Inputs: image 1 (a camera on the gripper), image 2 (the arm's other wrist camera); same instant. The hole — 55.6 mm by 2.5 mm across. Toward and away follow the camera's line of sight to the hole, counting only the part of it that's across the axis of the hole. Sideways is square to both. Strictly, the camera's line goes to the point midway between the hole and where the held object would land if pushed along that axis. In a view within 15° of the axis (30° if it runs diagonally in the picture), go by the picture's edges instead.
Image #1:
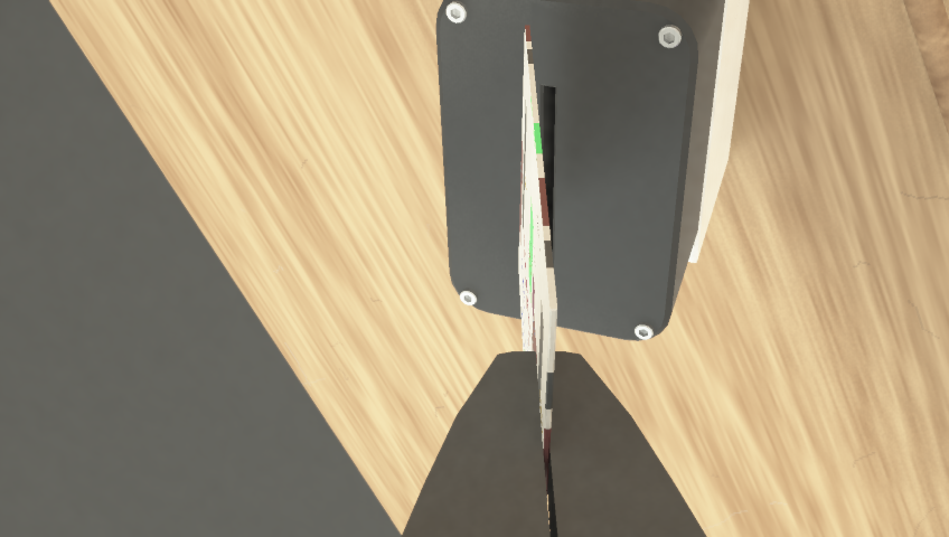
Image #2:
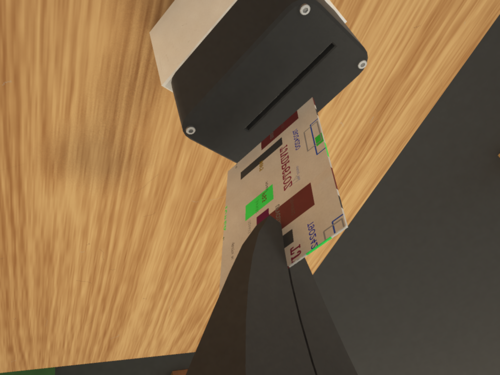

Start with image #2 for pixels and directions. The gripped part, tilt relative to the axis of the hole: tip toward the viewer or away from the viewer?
away
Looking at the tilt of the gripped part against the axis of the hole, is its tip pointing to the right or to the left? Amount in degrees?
right, 9 degrees
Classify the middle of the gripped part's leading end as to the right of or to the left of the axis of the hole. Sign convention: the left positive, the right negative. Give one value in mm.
17.2
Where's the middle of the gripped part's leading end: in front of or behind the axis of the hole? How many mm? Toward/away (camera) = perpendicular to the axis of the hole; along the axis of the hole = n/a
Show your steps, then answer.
Image #2: tip at [268, 136], hole at [287, 89]
Image #1: tip at [523, 153], hole at [547, 202]
Let g be the gap along the axis, d the offset away from image #2's camera, and s the offset to the right in image #2
s ≈ -17.2 mm
In image #2 it looks 14.1 mm out along the axis: 0.65 g + 0.76 d + 0.05 s = 14.1
In image #1 it looks -8.8 mm across the axis (right is positive): -1.0 d - 0.01 s = -8.8
Solving: g = 12.5 mm, d = 9.0 mm
Answer: behind, 9.0 mm
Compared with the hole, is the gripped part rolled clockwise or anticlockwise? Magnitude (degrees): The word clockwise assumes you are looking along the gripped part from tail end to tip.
clockwise, 1 degree
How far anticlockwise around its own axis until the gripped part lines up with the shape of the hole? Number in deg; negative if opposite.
1
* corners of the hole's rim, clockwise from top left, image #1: [542, 87], [554, 88], [550, 303], [540, 301]
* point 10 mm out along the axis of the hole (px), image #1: [533, 227]
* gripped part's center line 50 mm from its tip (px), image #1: [534, 305]
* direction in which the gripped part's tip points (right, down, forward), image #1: [0.00, -0.58, 0.81]
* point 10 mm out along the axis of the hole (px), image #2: [294, 103]
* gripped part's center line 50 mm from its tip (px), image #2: [272, 203]
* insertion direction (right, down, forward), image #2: [-0.26, -0.72, 0.65]
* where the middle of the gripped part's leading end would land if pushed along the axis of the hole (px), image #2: [261, 119]
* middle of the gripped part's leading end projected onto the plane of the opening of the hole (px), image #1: [541, 123]
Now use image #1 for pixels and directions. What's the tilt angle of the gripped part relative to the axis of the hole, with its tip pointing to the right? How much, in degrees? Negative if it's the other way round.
-17
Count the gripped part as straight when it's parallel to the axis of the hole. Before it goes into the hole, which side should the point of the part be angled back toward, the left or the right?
It should be angled back toward the right.
